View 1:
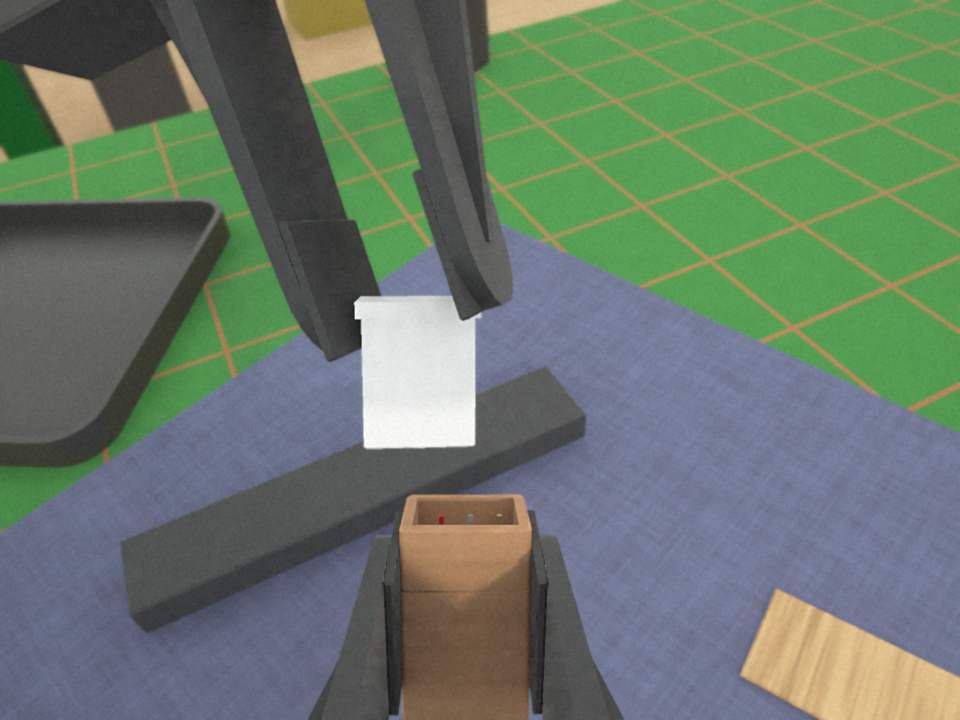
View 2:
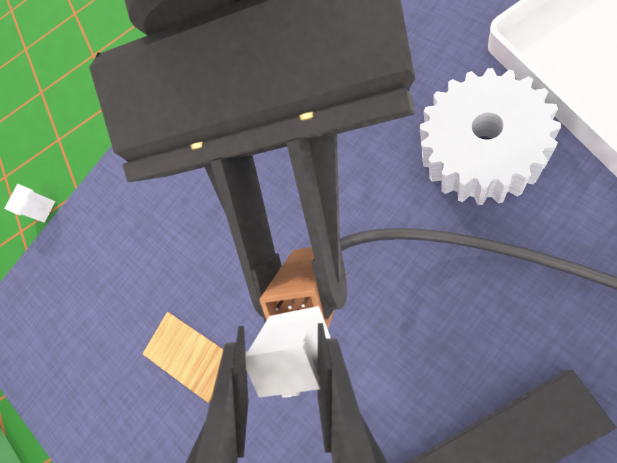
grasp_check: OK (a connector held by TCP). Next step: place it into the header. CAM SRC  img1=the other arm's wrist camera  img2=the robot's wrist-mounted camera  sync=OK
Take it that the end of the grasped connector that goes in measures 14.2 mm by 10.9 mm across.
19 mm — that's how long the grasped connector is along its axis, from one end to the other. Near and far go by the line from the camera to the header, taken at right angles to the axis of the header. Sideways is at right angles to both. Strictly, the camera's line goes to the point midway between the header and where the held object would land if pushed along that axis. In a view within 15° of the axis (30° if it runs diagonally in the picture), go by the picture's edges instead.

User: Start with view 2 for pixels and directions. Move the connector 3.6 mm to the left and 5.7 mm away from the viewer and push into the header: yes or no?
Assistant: No. Twist the connector 5° clockwise, as seen from its tail end. Then make that move, and guide it straight in.

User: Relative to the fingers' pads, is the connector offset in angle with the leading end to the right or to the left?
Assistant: Right

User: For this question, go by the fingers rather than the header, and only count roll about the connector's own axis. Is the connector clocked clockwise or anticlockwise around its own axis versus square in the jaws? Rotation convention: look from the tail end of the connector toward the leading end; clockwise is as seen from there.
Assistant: Anticlockwise
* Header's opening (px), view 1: [465, 510]
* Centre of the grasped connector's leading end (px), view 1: [419, 436]
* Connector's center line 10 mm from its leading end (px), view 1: [418, 364]
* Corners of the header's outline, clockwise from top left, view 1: [417, 497], [513, 497], [519, 524], [412, 525]
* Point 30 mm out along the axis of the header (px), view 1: [465, 299]
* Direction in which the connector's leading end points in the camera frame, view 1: [0.00, 0.99, 0.16]
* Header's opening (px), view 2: [292, 316]
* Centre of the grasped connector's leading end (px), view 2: [301, 328]
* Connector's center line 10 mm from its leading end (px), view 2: [290, 350]
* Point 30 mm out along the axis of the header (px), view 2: [258, 383]
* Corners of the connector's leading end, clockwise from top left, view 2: [270, 315], [318, 305], [332, 341], [284, 350]
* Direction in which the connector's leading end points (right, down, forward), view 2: [0.24, -0.35, 0.90]
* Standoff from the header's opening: 11.3 mm
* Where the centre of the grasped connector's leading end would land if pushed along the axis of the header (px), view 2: [310, 306]
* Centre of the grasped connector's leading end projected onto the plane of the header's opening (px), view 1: [420, 516]
